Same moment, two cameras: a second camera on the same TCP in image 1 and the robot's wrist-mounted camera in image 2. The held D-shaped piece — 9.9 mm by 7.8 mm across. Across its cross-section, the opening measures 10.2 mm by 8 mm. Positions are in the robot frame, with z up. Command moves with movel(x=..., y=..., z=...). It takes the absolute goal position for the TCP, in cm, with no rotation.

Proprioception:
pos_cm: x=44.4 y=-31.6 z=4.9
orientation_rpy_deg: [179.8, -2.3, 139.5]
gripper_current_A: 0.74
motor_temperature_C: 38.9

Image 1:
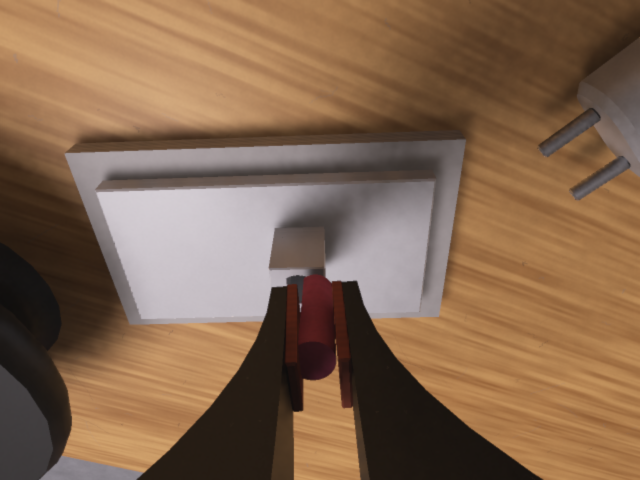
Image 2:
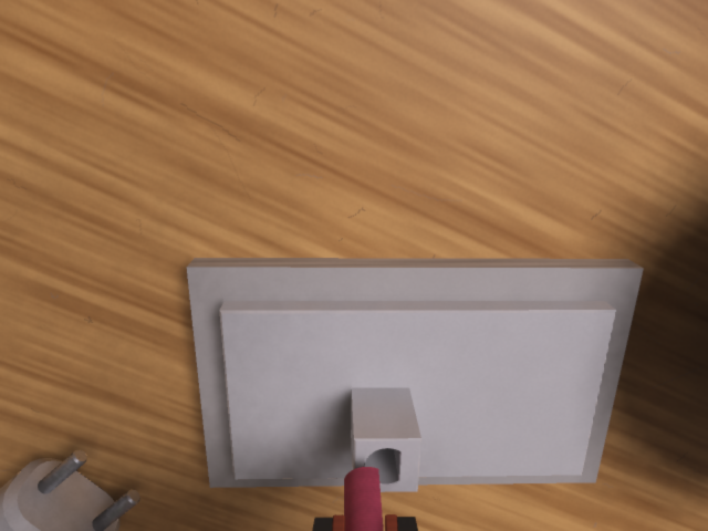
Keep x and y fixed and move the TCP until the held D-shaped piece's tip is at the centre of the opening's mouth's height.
movel(x=44.4, y=-31.6, z=4.7)

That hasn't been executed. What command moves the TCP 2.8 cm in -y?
movel(x=44.4, y=-34.4, z=4.9)
